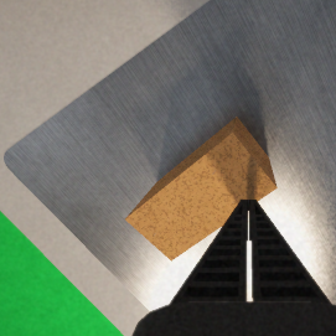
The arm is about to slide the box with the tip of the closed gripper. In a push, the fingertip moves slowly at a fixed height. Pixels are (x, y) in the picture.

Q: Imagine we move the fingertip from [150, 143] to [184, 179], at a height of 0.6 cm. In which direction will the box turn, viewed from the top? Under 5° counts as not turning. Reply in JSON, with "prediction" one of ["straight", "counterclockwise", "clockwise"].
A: {"prediction": "counterclockwise"}
